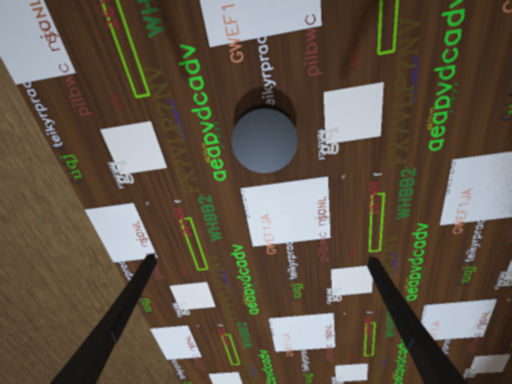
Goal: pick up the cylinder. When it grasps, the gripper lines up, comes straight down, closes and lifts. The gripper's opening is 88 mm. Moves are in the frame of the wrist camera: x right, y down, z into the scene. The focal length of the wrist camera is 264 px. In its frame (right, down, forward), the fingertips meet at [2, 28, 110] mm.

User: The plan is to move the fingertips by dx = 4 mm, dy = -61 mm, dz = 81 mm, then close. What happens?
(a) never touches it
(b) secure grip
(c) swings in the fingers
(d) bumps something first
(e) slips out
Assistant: b

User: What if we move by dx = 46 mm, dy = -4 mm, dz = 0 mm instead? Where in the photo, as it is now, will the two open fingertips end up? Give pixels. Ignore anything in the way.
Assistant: [265, 247] and [479, 250]

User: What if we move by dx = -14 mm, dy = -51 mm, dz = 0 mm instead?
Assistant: [123, 136] and [334, 137]

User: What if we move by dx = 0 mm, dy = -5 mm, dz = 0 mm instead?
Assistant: [156, 246] and [368, 249]

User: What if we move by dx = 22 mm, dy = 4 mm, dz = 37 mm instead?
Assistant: [219, 248] and [378, 250]

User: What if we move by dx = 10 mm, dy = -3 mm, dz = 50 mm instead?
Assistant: [202, 231] and [348, 233]

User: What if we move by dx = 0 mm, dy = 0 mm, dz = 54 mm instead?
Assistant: [188, 236] and [330, 238]

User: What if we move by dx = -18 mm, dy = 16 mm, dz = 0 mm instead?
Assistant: [112, 297] and [323, 301]

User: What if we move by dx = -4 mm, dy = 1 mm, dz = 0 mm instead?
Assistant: [147, 259] and [359, 262]
